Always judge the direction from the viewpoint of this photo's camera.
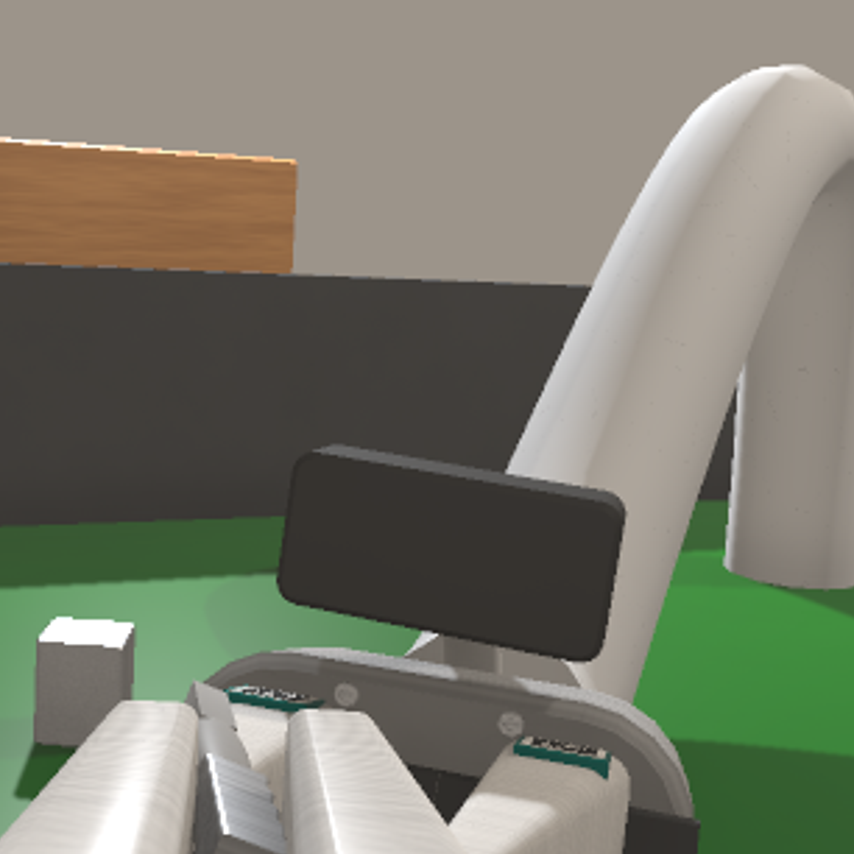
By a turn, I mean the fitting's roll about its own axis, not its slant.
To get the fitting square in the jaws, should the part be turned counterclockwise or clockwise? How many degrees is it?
counterclockwise, 20°
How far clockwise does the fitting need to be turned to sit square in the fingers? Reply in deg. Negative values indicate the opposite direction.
-20
